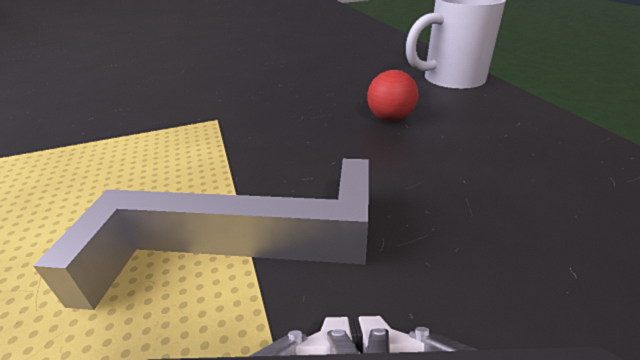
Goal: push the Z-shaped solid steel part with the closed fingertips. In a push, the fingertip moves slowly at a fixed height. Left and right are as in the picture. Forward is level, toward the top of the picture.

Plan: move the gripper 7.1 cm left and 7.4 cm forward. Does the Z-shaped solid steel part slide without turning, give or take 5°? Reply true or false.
false

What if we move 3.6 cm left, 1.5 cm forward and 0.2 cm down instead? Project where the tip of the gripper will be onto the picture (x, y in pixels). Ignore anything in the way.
(271, 308)

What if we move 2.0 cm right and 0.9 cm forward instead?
(398, 316)

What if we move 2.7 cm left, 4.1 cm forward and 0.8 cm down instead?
(296, 273)
